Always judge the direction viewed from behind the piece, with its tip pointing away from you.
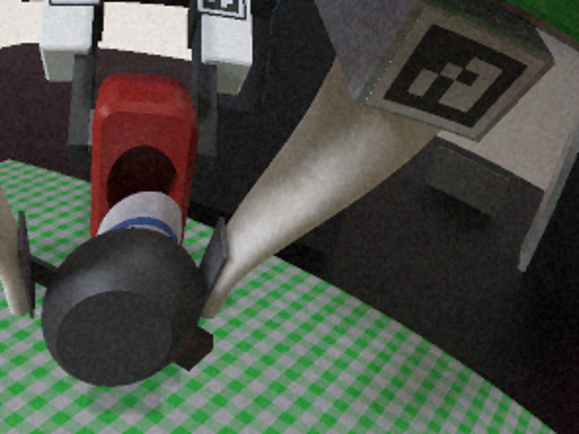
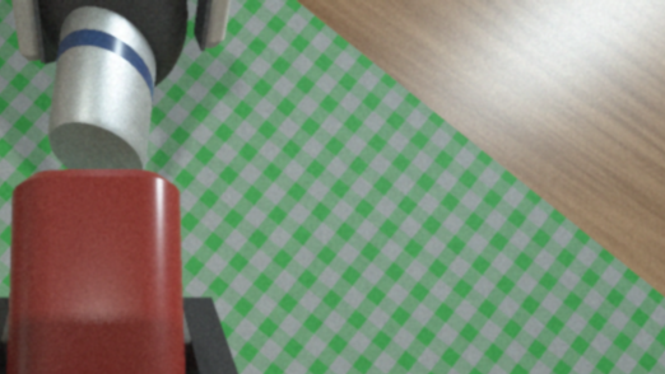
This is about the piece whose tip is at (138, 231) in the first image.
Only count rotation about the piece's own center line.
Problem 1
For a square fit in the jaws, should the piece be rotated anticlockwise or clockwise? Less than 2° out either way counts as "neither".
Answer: anticlockwise
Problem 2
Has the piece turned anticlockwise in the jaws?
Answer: no
